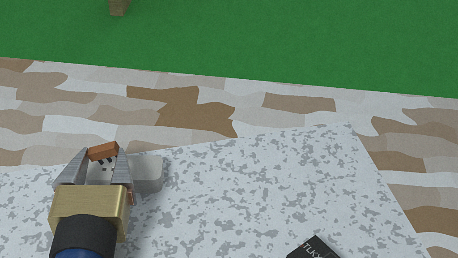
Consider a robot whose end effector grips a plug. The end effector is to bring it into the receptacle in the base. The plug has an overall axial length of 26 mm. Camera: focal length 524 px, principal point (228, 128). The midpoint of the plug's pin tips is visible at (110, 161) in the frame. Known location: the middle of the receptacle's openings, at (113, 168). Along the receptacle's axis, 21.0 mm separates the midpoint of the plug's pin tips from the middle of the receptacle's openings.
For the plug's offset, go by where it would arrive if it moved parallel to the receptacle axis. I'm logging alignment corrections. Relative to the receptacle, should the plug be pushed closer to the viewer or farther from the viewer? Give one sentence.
It should be pushed farther from the viewer.
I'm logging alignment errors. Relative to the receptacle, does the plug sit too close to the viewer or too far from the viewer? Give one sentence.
It sits too close to the viewer.
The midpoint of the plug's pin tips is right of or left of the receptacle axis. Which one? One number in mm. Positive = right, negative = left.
-2
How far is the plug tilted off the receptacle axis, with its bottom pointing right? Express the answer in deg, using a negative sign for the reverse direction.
19
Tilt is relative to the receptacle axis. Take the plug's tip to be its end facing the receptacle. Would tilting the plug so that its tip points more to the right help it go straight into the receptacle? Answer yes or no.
no
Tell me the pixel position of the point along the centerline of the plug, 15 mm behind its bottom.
(105, 153)
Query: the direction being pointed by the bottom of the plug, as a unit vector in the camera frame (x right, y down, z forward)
[0.33, 0.69, 0.65]
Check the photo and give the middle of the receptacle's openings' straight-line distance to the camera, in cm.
69.6 cm
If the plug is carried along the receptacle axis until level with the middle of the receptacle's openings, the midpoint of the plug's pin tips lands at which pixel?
(113, 172)
